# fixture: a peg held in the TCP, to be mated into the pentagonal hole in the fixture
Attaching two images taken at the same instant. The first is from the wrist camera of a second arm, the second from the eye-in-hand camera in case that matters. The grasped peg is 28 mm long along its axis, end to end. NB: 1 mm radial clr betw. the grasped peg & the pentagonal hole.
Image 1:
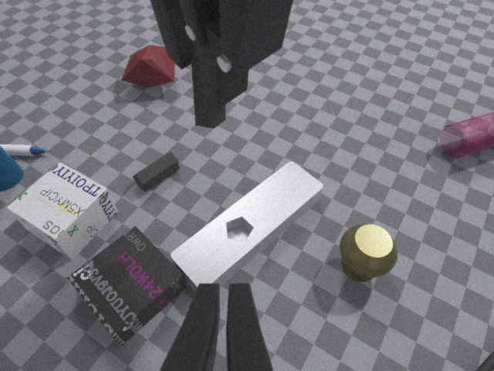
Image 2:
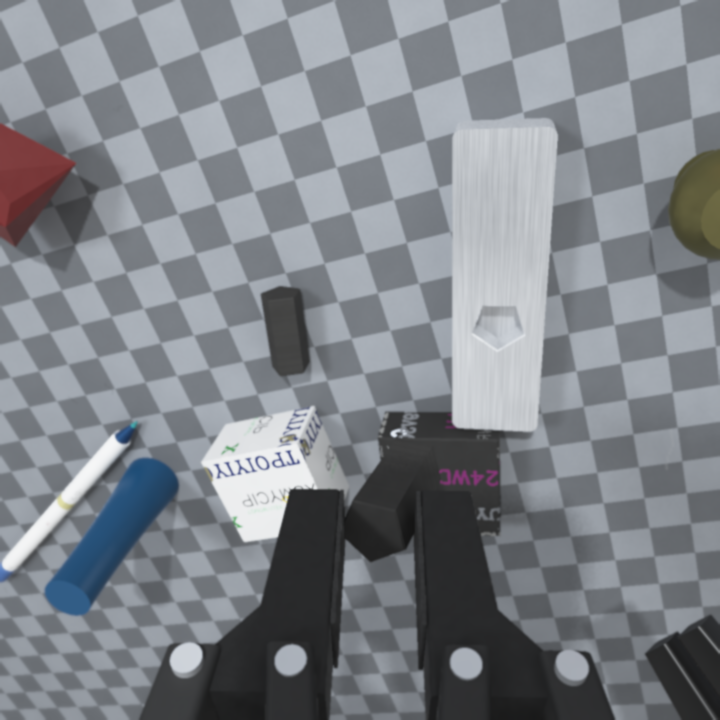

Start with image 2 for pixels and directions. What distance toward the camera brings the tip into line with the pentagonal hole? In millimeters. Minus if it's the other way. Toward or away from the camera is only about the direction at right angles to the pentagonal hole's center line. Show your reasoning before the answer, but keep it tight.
Image 2: tip at (413, 463), pentagonal hole at (498, 326)
Image 1: tip at (209, 120), pentagonal hole at (238, 228)
Let g be the gap along the axis, d the offset away from image 2's camera, and s the offset to the right in image 2
s ≈ -17.5 mm
In image 2 it looks 30.7 mm out along the axis: 0.43 g + 0.9 d + 0.09 s = 30.7
In image 1 it looks 45.8 mm out along the axis: 0.5 g - 0.52 d - 0.69 s = 45.8
Solving: g = 70.0 mm, d = 2.4 mm
=> 2.4
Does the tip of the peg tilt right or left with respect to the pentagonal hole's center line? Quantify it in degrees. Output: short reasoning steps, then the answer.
Tip at (413, 463)
20 mm back along its center line: (385, 509)
If it were straight, that would be at (400, 525)
The difference has a component of 16.6 px left
At about 5.11 px/mm, that's 16.6 / 5.11 = 3.2 mm
Its back end leans asin(3.2 / 20) = 9° that way, so its tip points right
=> Right, 9°
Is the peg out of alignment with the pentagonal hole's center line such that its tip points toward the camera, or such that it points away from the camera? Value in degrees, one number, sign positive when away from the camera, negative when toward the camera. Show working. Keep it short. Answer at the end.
Tip at (413, 463)
20 mm back along its center line: (385, 509)
If it were straight, that would be at (400, 525)
The difference has a component of 12.0 px toward the camera
At about 3.89 px/mm, that's 12.0 / 3.89 = 3.1 mm
Its back end leans asin(3.1 / 20) = 9° that way, so its tip points away from the camera
=> 9
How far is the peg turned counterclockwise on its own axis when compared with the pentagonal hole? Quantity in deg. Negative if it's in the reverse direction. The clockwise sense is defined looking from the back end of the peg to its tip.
-4
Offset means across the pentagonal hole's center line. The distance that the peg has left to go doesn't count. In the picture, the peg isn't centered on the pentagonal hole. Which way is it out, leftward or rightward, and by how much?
Leftward, 17.5 mm
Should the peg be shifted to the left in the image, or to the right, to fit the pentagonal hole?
It should be shifted to the right.
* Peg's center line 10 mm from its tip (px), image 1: (208, 99)
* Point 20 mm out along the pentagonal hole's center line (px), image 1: (238, 209)
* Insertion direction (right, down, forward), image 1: [0.00, 0.60, 0.80]
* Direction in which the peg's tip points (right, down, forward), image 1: [-0.02, 0.76, 0.65]
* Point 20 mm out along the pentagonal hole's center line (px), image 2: (497, 357)
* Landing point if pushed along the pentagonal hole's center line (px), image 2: (440, 327)
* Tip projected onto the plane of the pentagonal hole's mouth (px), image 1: (217, 209)
